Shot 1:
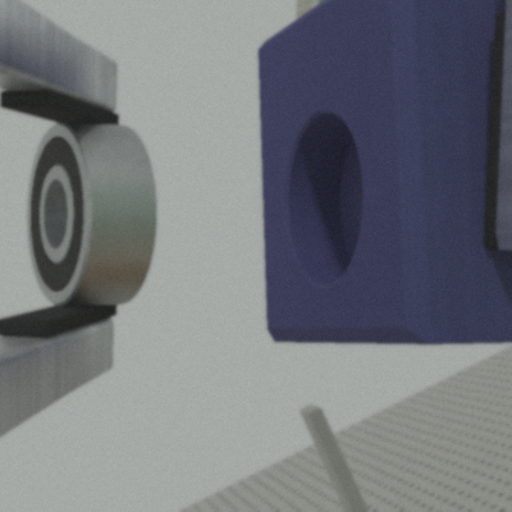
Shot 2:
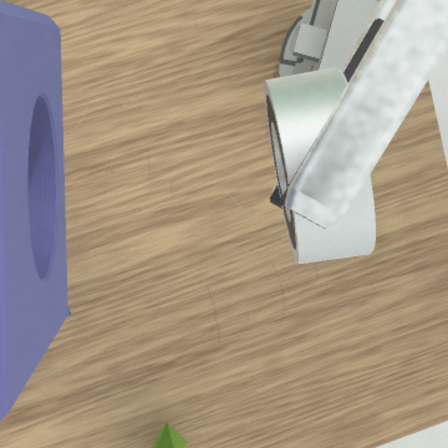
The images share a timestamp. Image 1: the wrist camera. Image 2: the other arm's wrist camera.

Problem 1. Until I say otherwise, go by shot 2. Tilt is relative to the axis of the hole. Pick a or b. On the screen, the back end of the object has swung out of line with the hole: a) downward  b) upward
b
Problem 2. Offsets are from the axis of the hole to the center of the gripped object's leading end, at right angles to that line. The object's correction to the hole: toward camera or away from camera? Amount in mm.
Toward camera, 2 mm.
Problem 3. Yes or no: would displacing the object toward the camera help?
Yes
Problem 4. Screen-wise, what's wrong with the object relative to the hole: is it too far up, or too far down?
It's too far up on the screen.
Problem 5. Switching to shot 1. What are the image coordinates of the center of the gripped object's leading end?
(118, 214)
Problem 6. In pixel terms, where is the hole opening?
(320, 198)
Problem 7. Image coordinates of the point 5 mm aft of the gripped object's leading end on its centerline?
(80, 214)
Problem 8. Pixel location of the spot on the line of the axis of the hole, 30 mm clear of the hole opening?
(94, 195)
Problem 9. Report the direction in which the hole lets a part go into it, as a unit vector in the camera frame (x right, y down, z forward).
[0.97, 0.01, 0.25]
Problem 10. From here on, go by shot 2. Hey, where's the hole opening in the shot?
(44, 187)
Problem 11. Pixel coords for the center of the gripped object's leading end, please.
(280, 171)
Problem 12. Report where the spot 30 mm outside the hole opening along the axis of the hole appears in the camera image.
(306, 184)
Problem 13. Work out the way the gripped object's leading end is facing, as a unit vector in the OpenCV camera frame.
[-0.96, 0.17, 0.24]
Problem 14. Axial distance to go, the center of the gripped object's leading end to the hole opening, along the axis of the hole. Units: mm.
27 mm
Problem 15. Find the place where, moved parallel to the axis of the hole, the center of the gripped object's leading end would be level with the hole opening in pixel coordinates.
(47, 174)
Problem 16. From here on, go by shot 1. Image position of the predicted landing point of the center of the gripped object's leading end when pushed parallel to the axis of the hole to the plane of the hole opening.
(326, 217)
